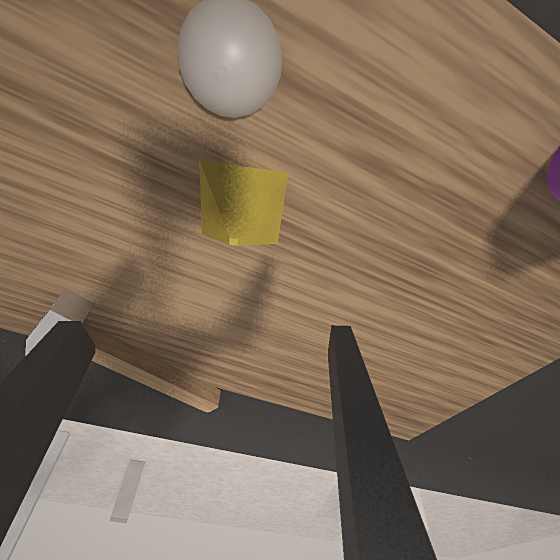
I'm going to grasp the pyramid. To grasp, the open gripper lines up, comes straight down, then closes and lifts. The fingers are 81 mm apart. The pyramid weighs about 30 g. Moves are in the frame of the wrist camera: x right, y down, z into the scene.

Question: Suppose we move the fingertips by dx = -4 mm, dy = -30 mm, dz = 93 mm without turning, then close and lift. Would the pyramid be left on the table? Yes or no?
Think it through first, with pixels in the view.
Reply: Open fingertips: (167, 260) and (300, 262)
Their height above the table: 21 mm
Way in: clear.
Between the pads: nothing. They close 4 mm to the side of it.
Answer: Yes
